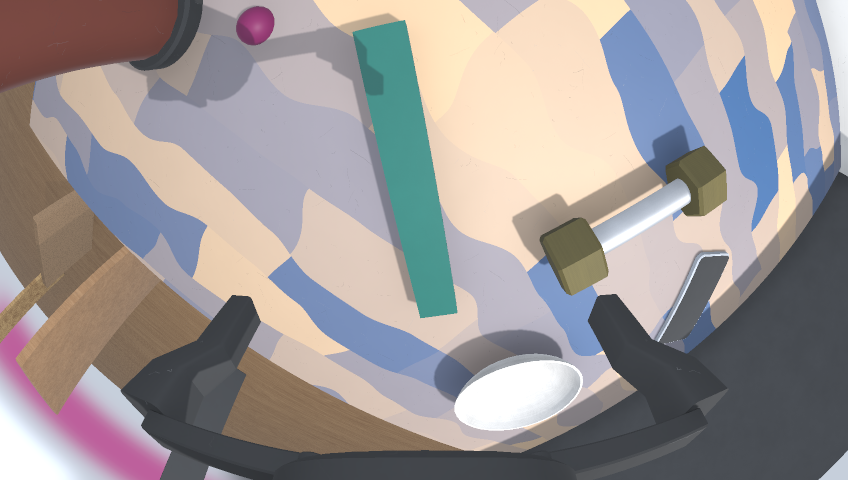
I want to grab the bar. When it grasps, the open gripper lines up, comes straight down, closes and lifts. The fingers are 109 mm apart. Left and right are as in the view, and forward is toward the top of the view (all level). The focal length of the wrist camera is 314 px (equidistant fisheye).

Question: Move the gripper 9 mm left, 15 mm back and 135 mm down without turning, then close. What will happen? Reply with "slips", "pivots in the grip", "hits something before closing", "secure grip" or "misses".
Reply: misses

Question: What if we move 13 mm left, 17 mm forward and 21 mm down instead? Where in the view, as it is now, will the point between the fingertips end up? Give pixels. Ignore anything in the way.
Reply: [383, 232]

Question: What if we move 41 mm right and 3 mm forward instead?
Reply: [558, 304]

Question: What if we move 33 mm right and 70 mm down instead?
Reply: [491, 216]

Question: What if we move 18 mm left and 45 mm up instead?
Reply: [334, 459]
